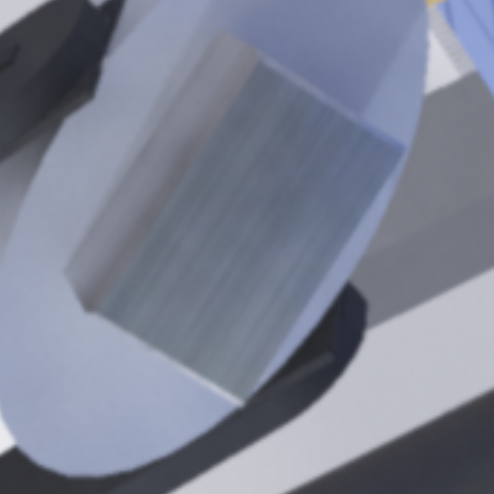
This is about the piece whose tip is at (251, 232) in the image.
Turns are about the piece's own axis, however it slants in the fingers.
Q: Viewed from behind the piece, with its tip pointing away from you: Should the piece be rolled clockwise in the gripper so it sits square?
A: no
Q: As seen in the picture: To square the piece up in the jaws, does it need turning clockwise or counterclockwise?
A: clockwise
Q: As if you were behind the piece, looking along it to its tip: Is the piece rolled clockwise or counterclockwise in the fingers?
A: clockwise
